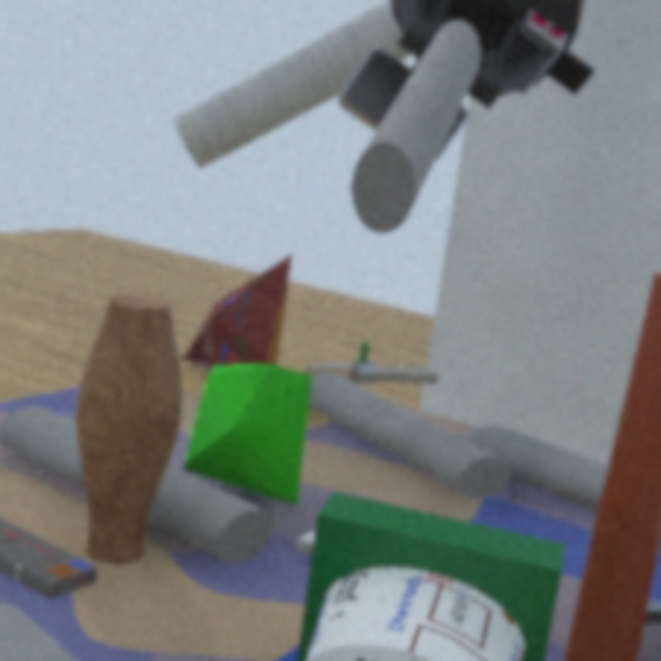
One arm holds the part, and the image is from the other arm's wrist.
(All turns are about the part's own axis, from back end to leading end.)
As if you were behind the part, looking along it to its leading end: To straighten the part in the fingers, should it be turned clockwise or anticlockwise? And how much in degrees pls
30° anticlockwise
